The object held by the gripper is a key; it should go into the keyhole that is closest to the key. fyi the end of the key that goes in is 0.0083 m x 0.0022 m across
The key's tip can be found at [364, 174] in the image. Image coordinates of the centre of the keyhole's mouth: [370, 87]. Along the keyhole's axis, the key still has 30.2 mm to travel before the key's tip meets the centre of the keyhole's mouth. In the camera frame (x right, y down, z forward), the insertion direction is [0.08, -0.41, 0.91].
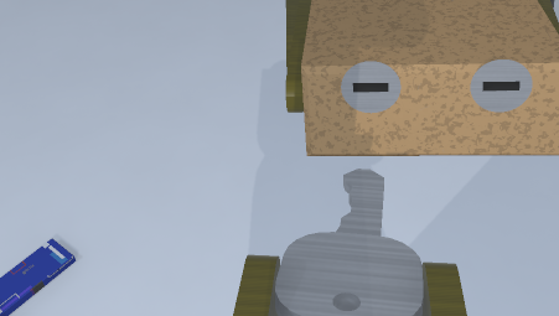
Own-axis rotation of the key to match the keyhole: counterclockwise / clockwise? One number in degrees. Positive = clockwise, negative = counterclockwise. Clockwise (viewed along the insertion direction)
-2

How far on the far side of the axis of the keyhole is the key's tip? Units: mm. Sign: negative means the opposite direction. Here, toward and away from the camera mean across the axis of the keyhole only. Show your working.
Tip at [364, 174], keyhole at [370, 87]
Gap along the axis ≈ 30.2 mm
Pushed straight in, it lands at [363, 97]
Its miss has a component of 9.6 px away from the camera
Scale that way ≈ 3.62 px/mm
Offset = 9.6 / 3.62 = 2.7 mm
So: +2.7

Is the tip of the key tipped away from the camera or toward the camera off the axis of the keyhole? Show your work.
If it were straight, the key would be seen about 37° from end-on
It's seen about 28° from end-on
Its tail end leans 37 - 28 = 9° toward the camera, so its tip points away from the camera
So: Away

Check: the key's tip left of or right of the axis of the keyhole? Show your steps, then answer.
Tip at [364, 174], keyhole at [370, 87]
Gap along the axis ≈ 30.2 mm
Pushed straight in, it lands at [363, 97]
Its miss has a component of 8.0 px left
Scale that way ≈ 4.18 px/mm
Offset = 8.0 / 4.18 = 1.9 mm
So: Left

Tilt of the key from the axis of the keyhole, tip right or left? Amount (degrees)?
4 degrees right

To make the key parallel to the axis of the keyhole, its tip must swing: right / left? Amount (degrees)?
4 degrees left
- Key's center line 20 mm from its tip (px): [357, 228]
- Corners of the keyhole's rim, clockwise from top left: [352, 83], [388, 82], [388, 91], [353, 92]
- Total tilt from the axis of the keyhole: 10 degrees
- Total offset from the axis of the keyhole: 3.3 mm
